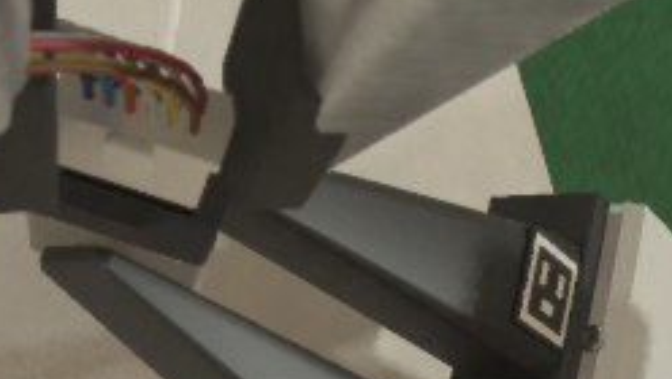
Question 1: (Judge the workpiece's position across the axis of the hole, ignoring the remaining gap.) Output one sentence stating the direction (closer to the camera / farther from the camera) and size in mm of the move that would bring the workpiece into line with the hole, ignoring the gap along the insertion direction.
Move it 1.0 mm farther from the camera.
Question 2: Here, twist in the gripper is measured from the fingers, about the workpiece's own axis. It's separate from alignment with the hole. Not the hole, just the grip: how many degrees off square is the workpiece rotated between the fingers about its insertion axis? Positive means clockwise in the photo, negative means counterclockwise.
20°
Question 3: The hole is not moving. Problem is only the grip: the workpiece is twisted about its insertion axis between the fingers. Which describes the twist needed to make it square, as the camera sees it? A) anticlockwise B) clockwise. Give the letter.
A
